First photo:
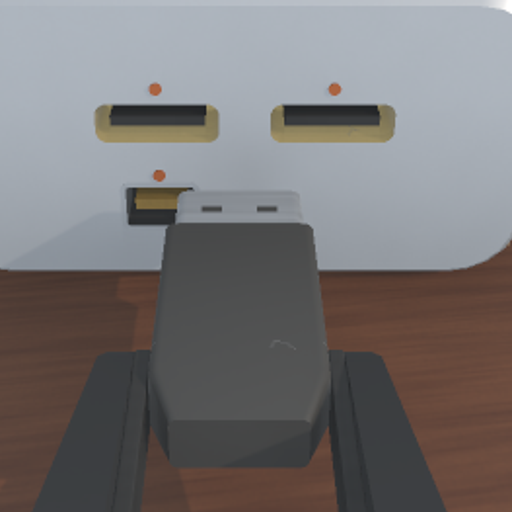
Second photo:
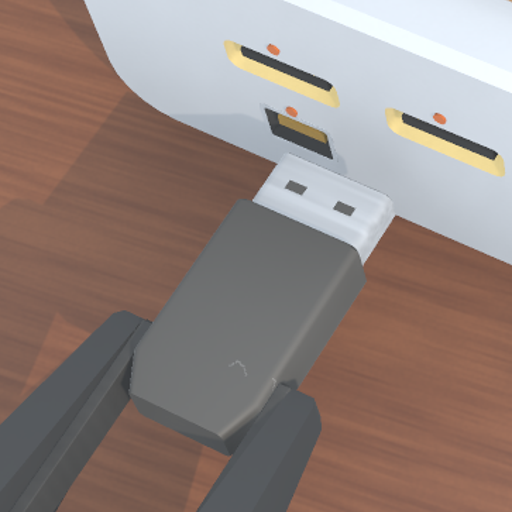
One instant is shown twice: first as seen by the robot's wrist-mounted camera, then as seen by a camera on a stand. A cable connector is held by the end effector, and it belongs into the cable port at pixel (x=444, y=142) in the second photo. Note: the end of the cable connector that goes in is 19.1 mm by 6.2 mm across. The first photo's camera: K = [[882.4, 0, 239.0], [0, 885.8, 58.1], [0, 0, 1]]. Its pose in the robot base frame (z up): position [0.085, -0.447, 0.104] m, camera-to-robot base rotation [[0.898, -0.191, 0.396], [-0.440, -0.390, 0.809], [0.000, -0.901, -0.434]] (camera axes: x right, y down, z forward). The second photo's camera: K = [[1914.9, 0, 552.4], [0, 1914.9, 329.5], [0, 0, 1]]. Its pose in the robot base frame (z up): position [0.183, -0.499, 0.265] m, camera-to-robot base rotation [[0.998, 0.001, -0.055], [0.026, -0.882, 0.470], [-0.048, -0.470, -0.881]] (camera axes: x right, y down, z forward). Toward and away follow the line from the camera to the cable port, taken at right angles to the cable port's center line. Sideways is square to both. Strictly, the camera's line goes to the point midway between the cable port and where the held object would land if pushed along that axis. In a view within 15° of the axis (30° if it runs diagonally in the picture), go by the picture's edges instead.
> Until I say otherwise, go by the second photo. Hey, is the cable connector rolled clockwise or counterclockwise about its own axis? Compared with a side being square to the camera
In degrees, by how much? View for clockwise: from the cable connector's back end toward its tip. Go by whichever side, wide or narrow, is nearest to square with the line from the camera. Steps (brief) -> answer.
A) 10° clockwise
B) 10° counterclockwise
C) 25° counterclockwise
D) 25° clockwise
Across its tip, its midline runs from (286, 160) to (395, 207)
Square to the camera, that would run from (287, 148) to (393, 218)
So it's rolled about 25° counterclockwise
Final answer: C

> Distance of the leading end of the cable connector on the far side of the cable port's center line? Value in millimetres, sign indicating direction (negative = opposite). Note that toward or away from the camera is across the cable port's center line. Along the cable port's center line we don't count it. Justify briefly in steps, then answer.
The second photo: tip at (340, 183), cable port at (444, 142)
The first photo: tip at (239, 206), cable port at (332, 123)
Let g be the gap along the axis, d the offset away from the second photo's camera, and s the offset to the right in the second photo
s ≈ -9.5 mm
In the second photo it looks 13.8 mm out along the axis: 0.89 g + 0.45 d + 0.01 s = 13.8
In the first photo it looks -16.7 mm across the axis (right is positive): -0.58 d + 0.81 s = -16.7
Solving: g = 7.8 mm, d = 15.5 mm
Final answer: 15.5

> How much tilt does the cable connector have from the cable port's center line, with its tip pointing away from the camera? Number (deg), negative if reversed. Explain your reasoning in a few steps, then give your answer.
Tip at (340, 183)
30 mm back along its center line: (235, 341)
If it were straight, that would be at (235, 341)
The difference has a component of 0.0 px away from the camera
At about 2.17 px/mm, that's 0.0 / 2.17 = 0.0 mm
Its back end leans asin(0.0 / 30) = 0° that way
Final answer: 0
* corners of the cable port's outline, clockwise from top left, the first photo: (270, 104), (396, 104), (393, 142), (270, 142)
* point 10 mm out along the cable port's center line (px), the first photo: (339, 157)
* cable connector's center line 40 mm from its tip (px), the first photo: (239, 409)
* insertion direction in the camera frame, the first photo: [0.00, -0.43, 0.90]
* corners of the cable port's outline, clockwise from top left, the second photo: (383, 104), (502, 153), (506, 180), (389, 131)
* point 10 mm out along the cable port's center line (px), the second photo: (410, 194)
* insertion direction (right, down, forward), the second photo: [0.46, -0.79, 0.40]
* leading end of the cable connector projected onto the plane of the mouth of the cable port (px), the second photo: (366, 144)
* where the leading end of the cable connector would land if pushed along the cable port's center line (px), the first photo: (239, 178)

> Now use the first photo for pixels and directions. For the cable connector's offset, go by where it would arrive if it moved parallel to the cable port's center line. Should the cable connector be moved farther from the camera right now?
No

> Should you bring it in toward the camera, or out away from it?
In toward the camera
